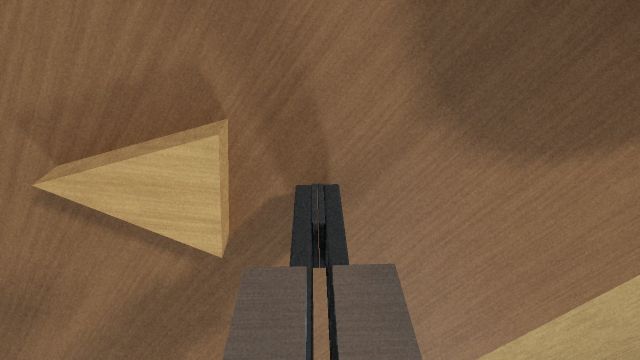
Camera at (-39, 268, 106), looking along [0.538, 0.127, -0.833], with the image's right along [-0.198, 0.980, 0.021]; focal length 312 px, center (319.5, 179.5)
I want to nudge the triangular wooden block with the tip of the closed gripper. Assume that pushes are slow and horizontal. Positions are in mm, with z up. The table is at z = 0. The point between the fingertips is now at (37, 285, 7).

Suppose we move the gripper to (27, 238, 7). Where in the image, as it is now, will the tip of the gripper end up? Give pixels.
(198, 165)

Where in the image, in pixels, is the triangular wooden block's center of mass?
(167, 188)

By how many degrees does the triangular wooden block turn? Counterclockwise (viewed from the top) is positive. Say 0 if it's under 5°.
16

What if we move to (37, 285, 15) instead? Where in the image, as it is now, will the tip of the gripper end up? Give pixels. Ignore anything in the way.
(318, 218)

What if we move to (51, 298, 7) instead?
(342, 234)
